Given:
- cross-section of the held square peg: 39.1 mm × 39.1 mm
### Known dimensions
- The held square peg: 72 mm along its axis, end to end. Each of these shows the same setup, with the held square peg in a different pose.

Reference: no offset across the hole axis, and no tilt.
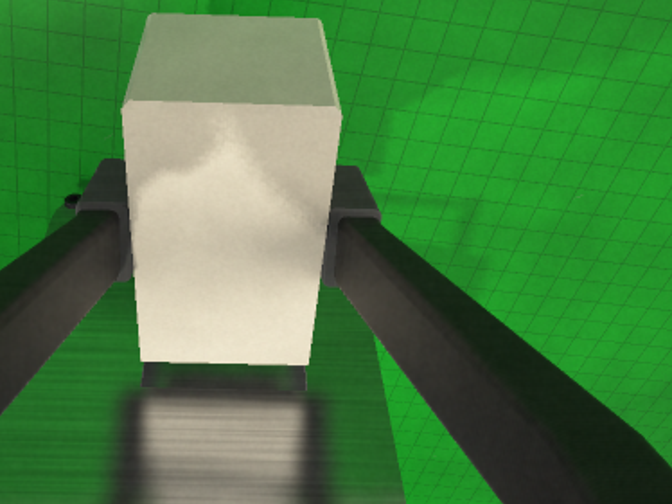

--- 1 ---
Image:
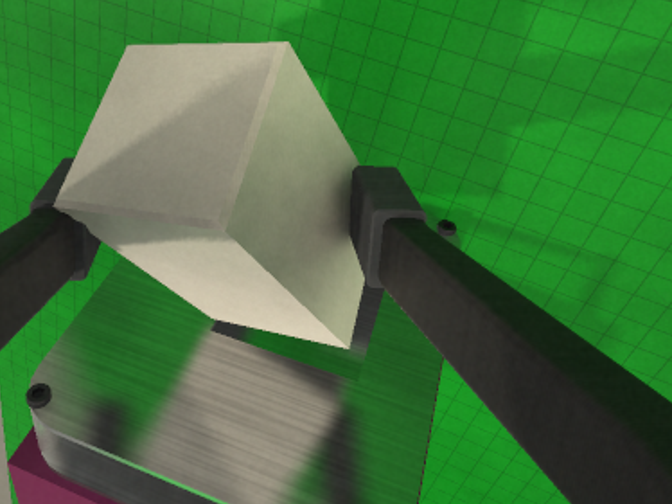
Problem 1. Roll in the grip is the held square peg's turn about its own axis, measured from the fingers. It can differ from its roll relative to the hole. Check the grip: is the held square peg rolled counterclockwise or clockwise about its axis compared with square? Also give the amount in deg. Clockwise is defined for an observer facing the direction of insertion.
18 degrees clockwise

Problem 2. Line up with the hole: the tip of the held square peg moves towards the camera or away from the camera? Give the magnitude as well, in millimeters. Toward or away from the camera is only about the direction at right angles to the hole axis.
0 mm

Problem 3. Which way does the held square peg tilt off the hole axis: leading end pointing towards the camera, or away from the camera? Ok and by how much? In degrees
25 degrees away
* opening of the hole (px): (304, 299)
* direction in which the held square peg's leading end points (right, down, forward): [0.41, 0.53, 0.74]

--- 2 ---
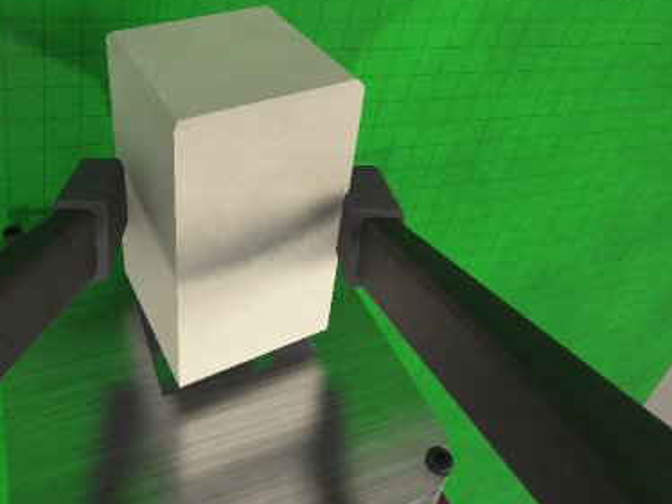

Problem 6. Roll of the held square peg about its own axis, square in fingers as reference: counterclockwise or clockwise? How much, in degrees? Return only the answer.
26 degrees counterclockwise

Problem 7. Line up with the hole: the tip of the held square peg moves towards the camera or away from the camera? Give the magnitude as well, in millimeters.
2 mm away

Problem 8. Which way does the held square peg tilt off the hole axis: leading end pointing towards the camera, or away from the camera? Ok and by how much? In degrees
0 degrees
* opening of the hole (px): (218, 311)
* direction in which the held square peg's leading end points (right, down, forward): [-0.04, 0.84, 0.55]

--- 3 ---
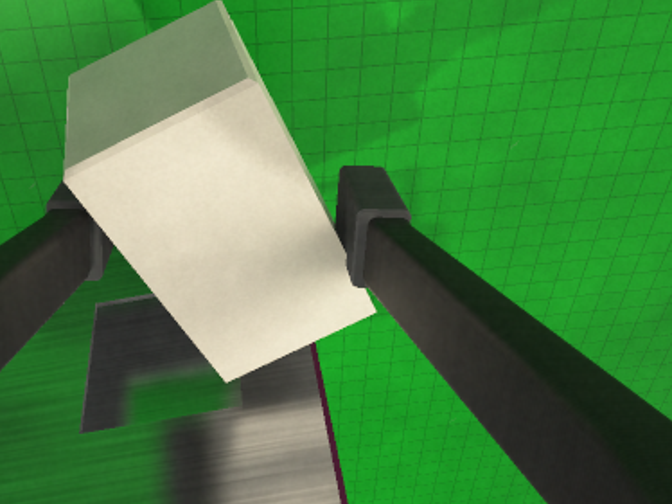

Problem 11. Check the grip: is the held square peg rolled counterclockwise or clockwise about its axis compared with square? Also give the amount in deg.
12 degrees counterclockwise
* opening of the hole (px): (162, 349)
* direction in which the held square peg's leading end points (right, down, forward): [0.40, 0.73, 0.55]
